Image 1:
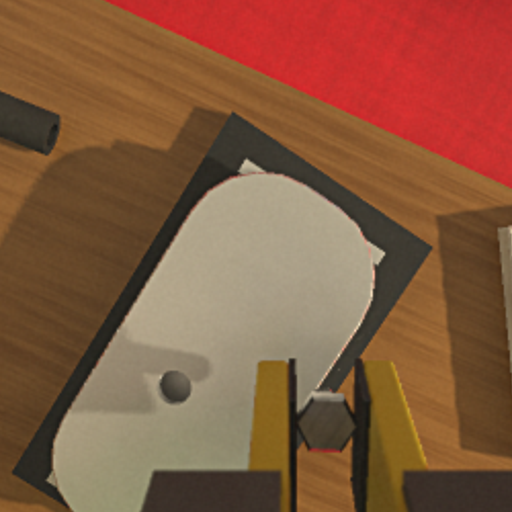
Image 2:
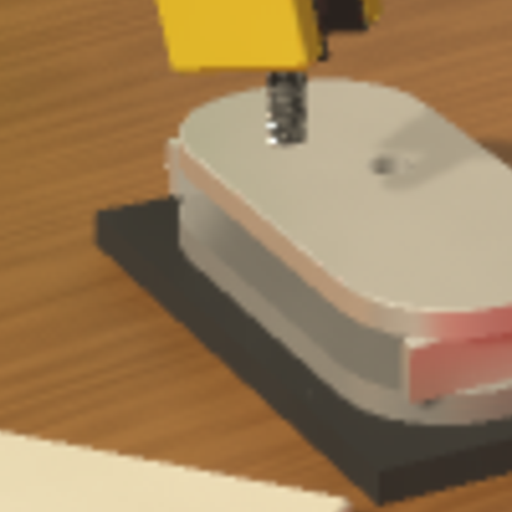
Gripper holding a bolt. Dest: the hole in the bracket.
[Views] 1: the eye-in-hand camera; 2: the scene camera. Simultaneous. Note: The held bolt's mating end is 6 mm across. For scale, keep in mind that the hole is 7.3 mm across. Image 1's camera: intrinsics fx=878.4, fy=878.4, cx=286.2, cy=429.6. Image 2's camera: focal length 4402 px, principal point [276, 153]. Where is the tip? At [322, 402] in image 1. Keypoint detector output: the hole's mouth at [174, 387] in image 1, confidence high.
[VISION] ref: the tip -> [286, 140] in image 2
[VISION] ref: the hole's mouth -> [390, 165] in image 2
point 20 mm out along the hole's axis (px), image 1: [160, 401]
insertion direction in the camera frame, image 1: [0.00, -0.18, 0.98]
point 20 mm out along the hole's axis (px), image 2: [391, 46]
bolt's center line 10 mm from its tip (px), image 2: [286, 77]
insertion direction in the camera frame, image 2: [0.00, 0.91, 0.41]
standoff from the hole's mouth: 16.2 mm
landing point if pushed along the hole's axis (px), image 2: [286, 239]
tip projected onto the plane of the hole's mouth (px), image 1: [320, 390]
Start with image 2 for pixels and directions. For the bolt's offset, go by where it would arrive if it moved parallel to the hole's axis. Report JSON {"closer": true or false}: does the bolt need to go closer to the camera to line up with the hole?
{"closer": false}
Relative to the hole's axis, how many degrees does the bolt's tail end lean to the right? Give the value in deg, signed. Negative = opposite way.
0
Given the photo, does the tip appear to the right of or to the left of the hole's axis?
left
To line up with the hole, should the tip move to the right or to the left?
right
